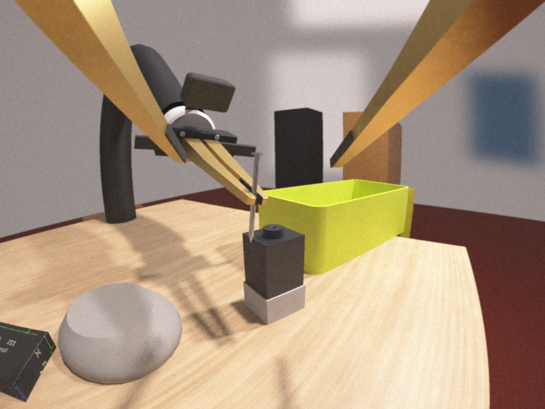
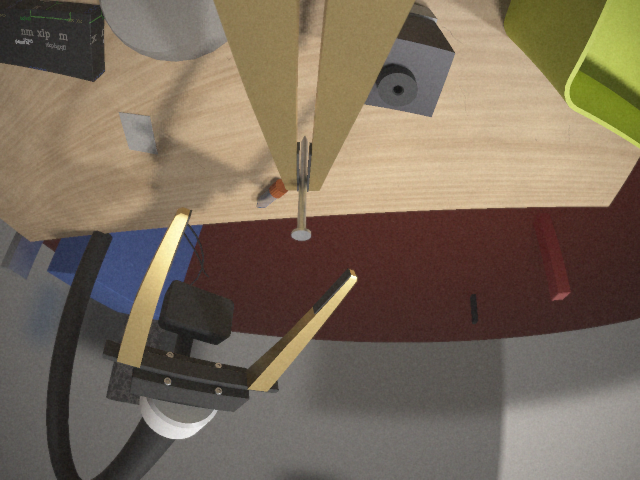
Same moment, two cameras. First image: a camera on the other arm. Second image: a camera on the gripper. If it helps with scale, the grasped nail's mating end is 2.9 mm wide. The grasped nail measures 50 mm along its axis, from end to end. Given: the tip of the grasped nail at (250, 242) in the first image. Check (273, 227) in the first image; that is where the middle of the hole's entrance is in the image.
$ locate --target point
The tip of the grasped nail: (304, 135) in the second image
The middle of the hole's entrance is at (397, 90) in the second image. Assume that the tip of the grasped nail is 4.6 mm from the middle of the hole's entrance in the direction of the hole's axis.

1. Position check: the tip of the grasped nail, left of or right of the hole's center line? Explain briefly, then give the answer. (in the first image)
Tip at (250, 242), hole at (273, 227)
Gap along the axis ≈ 4.6 mm
Pushed straight in, it lands at (251, 249)
Its miss has a component of 22.7 px left
Scale that way ≈ 1.52 px/mm
Offset = 22.7 / 1.52 = 14.9 mm
So: Left
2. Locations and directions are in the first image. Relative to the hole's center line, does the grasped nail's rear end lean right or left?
Right
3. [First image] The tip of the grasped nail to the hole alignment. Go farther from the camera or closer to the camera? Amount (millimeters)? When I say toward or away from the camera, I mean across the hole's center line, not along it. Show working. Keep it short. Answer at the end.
The first image: tip at (250, 242), hole at (273, 227)
The second image: tip at (304, 135), hole at (397, 90)
Let g be the gap along the axis, d the offset away from the first image's camera, and s the offset to the right in the first image
s ≈ -14.9 mm
In the first image it looks -8.4 mm out along the axis: 0.95 g + 0.31 d + 0.01 s = -8.4
In the second image it looks -41.8 mm across the axis (right is positive): 0.8 d + 0.6 s = -41.8
Solving: g = 4.7 mm, d = -41.1 mm
So: Farther, 41.1 mm
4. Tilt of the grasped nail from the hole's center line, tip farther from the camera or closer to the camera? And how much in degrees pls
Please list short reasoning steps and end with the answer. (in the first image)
If it were straight, the grasped nail would be seen about 69° from end-on
It's seen about 72° from end-on
Its rear end leans 72 - 69 = 3° farther from the camera, so its tip points closer to the camera
So: Closer, 3°
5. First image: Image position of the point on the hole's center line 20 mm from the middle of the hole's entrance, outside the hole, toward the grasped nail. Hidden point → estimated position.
(272, 200)
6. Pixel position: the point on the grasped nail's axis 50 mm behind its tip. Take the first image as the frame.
(257, 153)
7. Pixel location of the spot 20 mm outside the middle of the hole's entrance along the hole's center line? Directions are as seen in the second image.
(402, 119)
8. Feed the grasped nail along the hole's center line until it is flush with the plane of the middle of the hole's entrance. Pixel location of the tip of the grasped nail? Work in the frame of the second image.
(306, 129)
